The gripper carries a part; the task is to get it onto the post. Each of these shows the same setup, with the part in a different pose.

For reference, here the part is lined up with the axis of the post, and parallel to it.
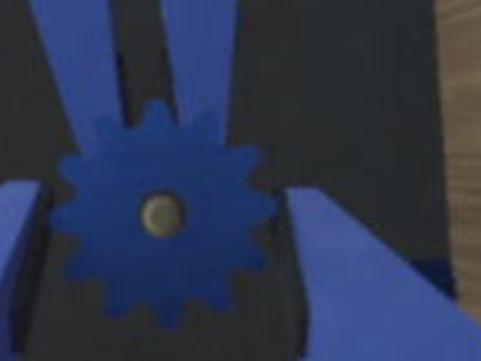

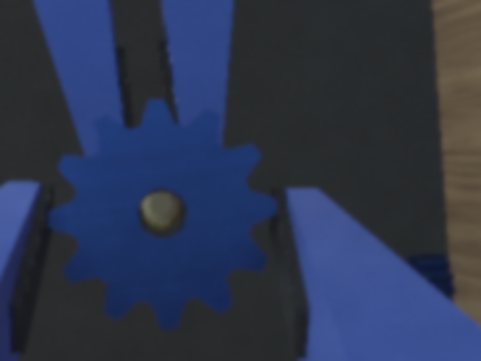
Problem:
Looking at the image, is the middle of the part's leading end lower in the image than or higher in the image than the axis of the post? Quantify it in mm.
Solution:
lower, 2.1 mm
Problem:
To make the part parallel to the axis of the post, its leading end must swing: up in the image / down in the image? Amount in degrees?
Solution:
up, 1 degree
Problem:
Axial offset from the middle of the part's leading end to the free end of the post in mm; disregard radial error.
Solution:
Unclear from nearly end-on: probably 8 to 27 mm. A look from the side would settle it.

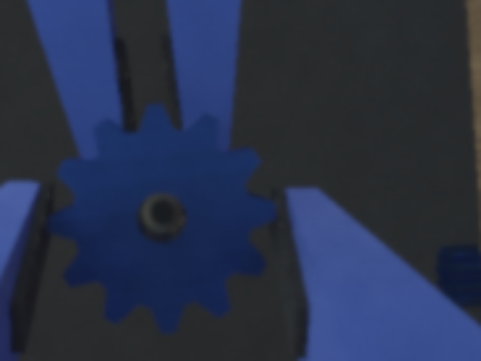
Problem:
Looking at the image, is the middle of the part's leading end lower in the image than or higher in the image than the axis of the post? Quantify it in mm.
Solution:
higher, 0.3 mm
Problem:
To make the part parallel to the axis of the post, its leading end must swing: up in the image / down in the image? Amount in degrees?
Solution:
down, 4 degrees
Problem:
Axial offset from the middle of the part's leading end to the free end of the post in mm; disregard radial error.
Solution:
Unclear from nearly end-on: probably 0 to 12 mm. A look from the side would settle it.

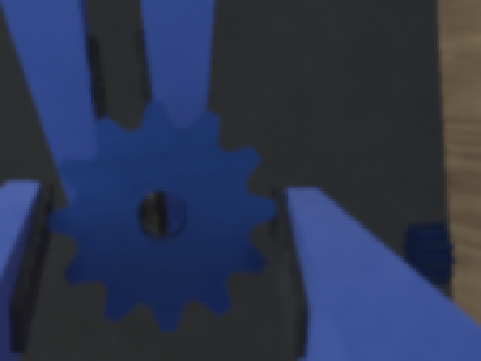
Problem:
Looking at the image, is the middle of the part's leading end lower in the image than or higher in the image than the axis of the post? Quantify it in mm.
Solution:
0.0 mm
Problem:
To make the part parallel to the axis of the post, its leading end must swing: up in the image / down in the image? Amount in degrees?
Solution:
0 degrees
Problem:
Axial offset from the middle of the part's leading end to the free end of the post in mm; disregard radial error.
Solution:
Unclear from nearly end-on: probably 0 to 10 mm. A look from the side would settle it.

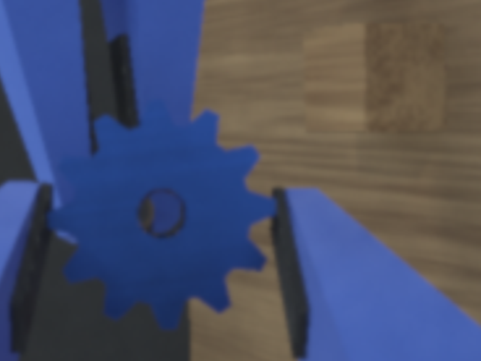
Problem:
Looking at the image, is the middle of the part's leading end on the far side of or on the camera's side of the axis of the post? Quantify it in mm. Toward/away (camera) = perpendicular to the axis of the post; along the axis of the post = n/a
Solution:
far side, 2.0 mm
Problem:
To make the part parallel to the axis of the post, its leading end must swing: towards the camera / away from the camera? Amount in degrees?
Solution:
towards, 18 degrees
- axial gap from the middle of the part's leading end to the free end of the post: 5.5 mm

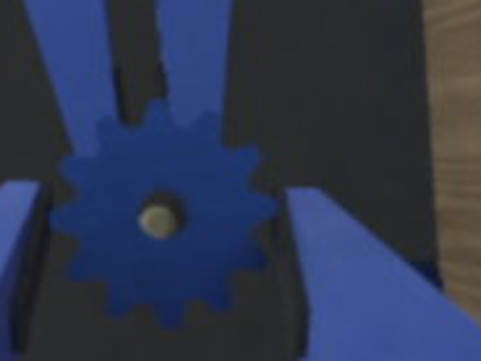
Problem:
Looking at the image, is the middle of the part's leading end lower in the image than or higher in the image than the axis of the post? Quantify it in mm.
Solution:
higher, 1.3 mm
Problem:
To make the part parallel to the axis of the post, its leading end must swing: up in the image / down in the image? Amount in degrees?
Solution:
0 degrees
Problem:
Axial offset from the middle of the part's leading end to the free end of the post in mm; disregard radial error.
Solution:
Unclear from nearly end-on: probably 11 to 31 mm. A look from the side would settle it.

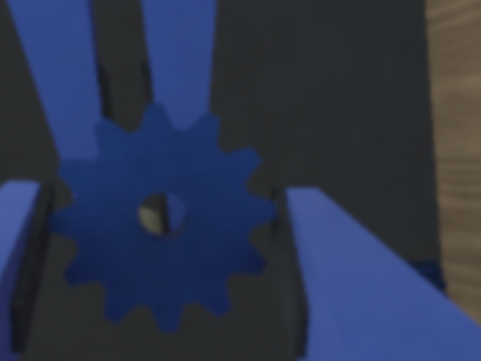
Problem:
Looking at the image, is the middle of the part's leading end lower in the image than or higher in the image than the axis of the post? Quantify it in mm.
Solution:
higher, 2.2 mm
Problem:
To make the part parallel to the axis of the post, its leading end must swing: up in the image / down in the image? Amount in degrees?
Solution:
down, 4 degrees
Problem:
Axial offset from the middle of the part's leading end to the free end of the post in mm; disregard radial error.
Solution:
Unclear from nearly end-on: probably 9 to 28 mm. A look from the side would settle it.

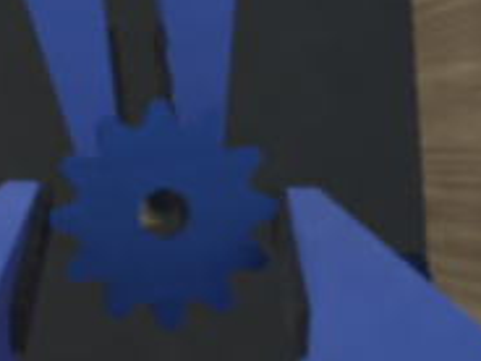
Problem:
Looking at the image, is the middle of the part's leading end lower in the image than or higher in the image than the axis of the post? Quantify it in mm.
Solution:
lower, 2.2 mm
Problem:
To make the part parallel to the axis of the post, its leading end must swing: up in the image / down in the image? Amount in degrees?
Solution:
0 degrees
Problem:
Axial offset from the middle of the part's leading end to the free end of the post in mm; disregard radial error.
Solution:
Unclear from nearly end-on: probably 0 to 11 mm. A look from the side would settle it.
